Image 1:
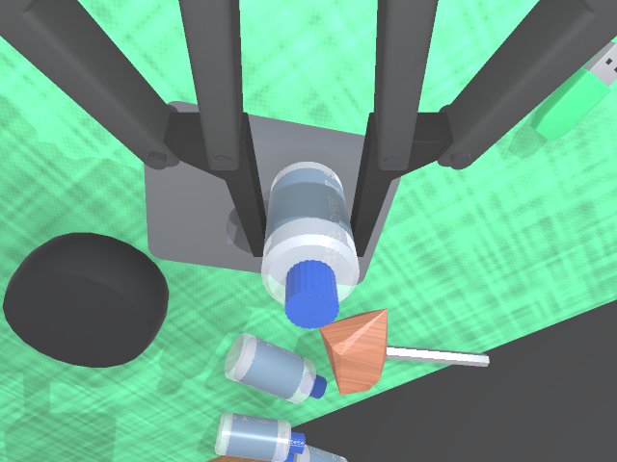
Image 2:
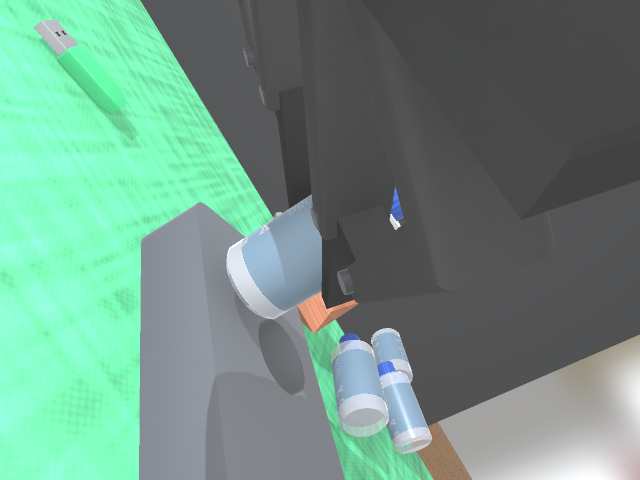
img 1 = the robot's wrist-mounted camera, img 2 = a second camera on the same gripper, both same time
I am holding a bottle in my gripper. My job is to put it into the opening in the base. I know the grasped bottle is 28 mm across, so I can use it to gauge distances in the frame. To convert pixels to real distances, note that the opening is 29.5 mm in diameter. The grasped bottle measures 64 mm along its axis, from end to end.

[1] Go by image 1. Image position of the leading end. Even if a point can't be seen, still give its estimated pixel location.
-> (306, 192)
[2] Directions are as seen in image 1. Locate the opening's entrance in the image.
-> (260, 228)
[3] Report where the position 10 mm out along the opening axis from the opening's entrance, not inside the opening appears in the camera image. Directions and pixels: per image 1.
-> (258, 242)
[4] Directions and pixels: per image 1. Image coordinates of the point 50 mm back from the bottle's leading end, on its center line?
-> (310, 274)
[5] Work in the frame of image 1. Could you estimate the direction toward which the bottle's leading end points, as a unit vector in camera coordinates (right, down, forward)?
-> [-0.03, -0.55, 0.83]
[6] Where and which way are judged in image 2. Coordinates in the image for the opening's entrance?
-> (282, 355)
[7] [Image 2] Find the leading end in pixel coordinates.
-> (250, 284)
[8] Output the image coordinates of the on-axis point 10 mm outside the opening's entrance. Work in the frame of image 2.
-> (305, 343)
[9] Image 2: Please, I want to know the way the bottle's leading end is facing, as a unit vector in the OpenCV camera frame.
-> [-0.83, 0.51, 0.22]
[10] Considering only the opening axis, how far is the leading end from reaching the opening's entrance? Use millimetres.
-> 7 mm
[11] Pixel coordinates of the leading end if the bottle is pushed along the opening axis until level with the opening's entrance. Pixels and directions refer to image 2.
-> (234, 293)
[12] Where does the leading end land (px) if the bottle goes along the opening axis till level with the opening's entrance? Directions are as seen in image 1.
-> (306, 184)
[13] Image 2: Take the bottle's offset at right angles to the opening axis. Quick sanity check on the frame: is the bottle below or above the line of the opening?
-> Above
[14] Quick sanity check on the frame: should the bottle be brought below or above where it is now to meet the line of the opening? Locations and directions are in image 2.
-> Below
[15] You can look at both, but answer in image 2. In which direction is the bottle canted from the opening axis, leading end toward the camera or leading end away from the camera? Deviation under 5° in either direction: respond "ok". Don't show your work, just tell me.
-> ok
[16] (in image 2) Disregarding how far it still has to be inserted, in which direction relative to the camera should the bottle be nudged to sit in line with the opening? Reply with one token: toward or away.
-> away
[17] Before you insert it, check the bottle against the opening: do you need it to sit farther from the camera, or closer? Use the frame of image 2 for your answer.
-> Farther
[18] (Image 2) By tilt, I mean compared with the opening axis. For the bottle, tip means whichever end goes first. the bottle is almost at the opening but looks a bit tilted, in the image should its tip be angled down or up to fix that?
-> its tip should be angled up.
